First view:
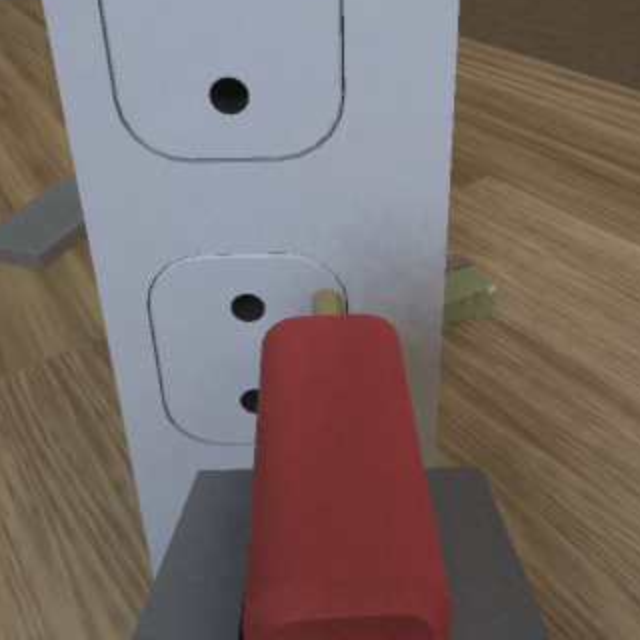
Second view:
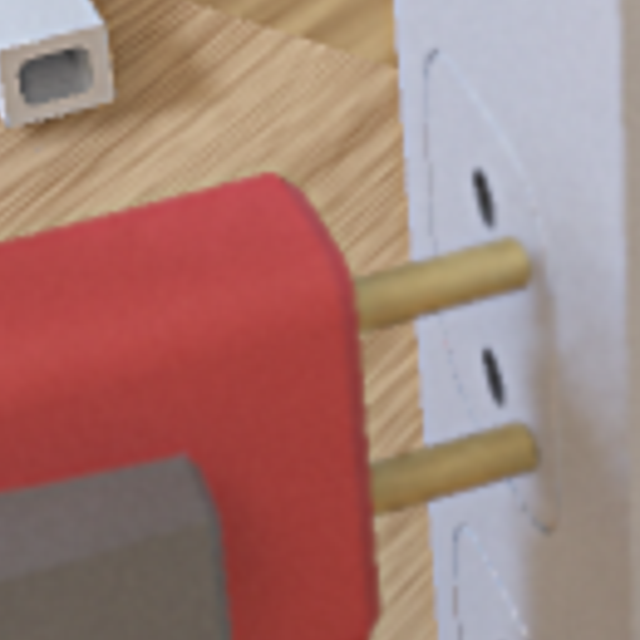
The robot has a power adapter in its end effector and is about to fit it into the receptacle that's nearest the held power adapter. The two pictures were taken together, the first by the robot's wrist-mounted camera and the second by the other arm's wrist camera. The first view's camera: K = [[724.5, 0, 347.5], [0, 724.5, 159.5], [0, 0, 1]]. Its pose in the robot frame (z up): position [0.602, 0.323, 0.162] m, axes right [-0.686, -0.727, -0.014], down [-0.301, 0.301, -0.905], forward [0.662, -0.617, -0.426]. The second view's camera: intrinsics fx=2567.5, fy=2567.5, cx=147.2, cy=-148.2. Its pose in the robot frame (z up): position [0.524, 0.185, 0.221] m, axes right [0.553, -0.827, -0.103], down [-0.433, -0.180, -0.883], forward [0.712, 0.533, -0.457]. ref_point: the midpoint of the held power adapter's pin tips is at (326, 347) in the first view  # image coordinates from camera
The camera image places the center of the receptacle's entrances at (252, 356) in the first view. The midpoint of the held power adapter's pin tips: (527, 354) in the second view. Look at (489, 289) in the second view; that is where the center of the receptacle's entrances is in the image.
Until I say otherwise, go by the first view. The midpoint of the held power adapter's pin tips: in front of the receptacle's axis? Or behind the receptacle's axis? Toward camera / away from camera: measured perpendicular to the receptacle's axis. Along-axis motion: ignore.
In front
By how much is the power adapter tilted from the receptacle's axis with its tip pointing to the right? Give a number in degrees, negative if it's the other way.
-3
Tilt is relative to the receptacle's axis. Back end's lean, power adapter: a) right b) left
a
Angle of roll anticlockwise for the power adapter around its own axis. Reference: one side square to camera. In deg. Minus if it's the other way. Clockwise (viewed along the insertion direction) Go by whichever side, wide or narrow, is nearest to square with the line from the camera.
-2
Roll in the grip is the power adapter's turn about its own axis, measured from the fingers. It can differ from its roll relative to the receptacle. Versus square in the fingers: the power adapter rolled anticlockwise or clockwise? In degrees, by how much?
0°
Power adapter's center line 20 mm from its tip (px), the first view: (332, 447)
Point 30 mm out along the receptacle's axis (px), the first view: (226, 519)
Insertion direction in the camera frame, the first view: [-0.01, -0.43, 0.90]
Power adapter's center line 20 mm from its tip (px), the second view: (295, 420)
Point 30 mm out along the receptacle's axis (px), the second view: (151, 370)
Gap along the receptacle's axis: 1 mm
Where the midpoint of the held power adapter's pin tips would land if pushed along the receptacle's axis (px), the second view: (539, 351)
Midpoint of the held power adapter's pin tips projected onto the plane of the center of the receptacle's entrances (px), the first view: (326, 343)
